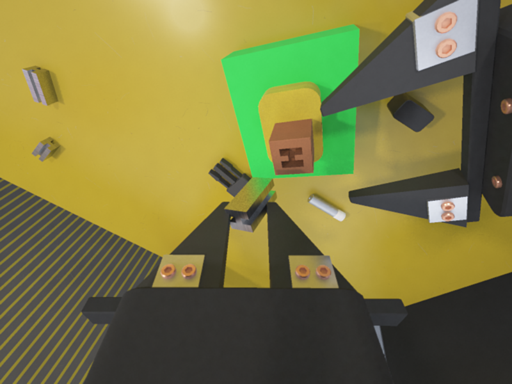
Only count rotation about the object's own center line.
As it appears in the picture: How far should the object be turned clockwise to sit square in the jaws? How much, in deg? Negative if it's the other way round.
16

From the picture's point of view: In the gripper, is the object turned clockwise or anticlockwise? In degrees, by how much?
16 degrees anticlockwise

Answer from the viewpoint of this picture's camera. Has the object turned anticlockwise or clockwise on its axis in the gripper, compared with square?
anticlockwise

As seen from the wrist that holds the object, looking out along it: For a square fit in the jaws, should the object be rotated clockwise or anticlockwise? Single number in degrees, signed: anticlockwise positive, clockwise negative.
-16
